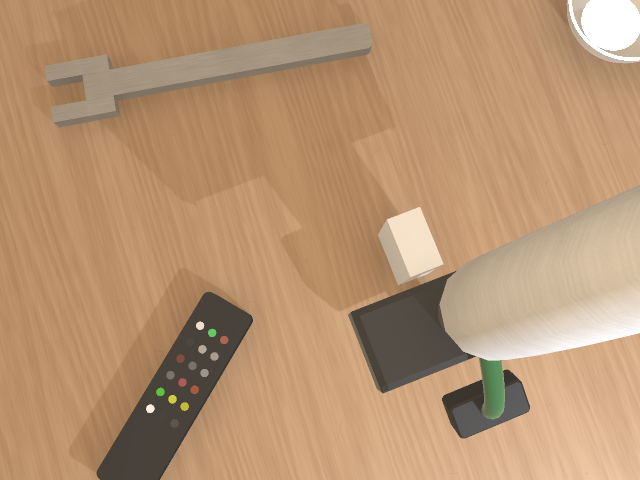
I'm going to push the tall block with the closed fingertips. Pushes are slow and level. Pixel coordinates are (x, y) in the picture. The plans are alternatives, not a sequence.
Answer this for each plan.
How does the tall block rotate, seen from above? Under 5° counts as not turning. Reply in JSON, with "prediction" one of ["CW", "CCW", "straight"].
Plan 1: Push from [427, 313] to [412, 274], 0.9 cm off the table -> {"prediction": "straight"}
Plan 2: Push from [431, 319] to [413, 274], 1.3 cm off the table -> {"prediction": "straight"}
